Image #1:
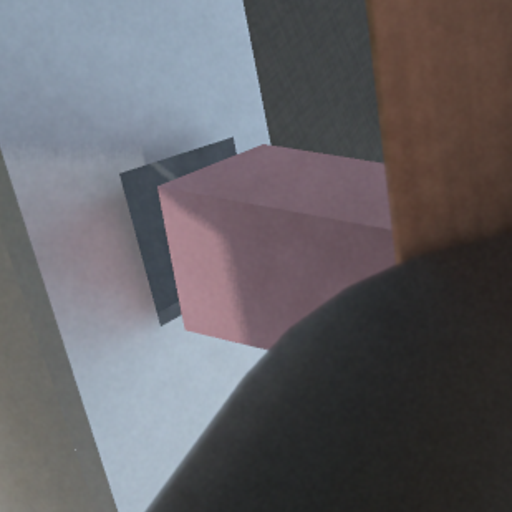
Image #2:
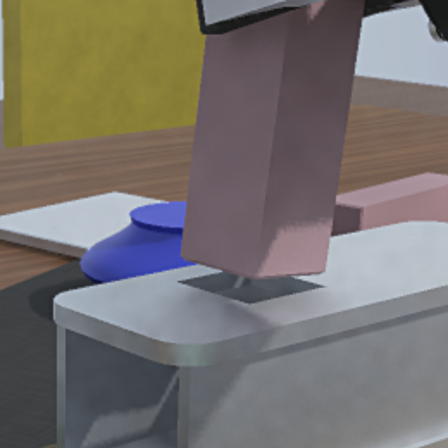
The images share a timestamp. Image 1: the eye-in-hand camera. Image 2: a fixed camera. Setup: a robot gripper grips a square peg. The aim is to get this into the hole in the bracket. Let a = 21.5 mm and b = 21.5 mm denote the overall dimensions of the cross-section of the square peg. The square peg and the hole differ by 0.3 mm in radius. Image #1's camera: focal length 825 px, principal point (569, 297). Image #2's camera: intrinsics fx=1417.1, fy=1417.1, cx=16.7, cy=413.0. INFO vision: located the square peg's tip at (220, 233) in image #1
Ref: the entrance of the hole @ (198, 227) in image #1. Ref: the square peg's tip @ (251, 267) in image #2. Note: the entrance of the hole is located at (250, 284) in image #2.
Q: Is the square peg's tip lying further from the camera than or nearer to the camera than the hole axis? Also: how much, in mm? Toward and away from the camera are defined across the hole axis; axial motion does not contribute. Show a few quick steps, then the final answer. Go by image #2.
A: Image #2: tip at (251, 267), hole at (250, 284)
Image #1: tip at (220, 233), hole at (198, 227)
Let g be the gap along the axis, d the offset away from image #2's camera, and s the offset to the right in image #2
s ≈ 0.2 mm
In image #2 it looks 3.5 mm out along the axis: 0.97 g + 0.26 d = 3.5
In image #1 it looks 3.0 mm out along the axis: 0.73 g + 0.62 d - 0.28 s = 3.0
Solving: g = 3.3 mm, d = 1.0 mm
=> Further, 1.0 mm
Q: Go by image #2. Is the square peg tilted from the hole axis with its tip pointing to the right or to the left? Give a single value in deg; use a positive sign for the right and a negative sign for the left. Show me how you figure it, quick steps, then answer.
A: Tip at (251, 267)
30 mm back along its center line: (271, 122)
If it were straight, that would be at (258, 123)
The difference has a component of 12.3 px to the right
At about 4.98 px/mm, that's 12.3 / 4.98 = 2.5 mm
Its tail end leans asin(2.5 / 30) = 5° that way, so its tip points to the left
=> -5
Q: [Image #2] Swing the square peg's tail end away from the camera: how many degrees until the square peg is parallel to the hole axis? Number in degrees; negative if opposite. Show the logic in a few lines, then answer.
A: If it were straight, the square peg would be seen about 76° from end-on
It's seen about 80° from end-on
Its tail end leans 80 - 76 = 4° further from the camera, so its tip points nearer to the camera
=> -4
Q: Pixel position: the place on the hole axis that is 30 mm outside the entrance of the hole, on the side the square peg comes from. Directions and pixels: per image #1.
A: (375, 239)
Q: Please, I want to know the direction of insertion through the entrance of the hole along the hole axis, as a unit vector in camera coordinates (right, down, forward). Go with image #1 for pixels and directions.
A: [-0.95, -0.08, 0.31]
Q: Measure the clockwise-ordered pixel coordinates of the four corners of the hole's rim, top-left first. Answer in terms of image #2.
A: (175, 281), (251, 265), (326, 286), (249, 304)
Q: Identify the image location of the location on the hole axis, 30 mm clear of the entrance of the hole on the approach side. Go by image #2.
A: (257, 140)
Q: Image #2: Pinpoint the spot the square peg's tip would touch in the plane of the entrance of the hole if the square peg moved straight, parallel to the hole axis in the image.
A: (251, 282)
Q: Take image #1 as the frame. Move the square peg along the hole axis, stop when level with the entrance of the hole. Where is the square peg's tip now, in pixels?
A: (202, 231)
